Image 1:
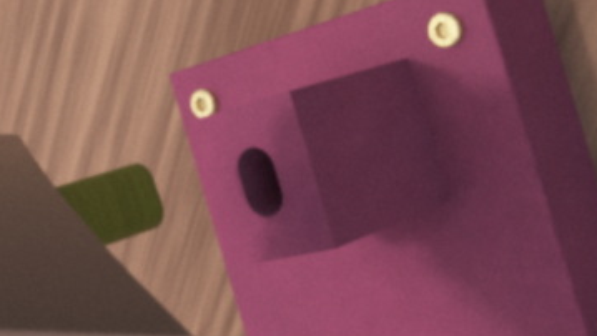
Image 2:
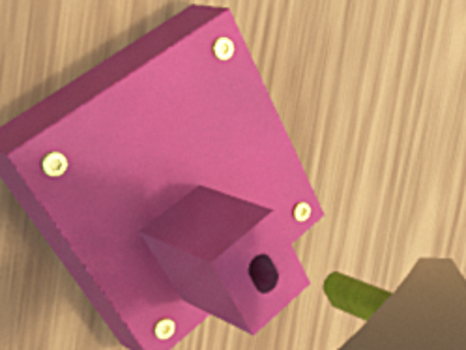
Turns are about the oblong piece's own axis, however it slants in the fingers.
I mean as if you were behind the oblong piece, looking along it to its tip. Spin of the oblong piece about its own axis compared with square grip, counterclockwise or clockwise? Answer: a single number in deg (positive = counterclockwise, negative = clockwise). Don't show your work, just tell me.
30
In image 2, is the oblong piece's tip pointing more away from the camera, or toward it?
away
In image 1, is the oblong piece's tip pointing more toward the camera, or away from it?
away
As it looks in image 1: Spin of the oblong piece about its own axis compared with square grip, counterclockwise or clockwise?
counterclockwise
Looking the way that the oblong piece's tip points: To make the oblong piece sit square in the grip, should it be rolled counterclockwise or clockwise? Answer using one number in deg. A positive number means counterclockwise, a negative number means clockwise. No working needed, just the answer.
-30
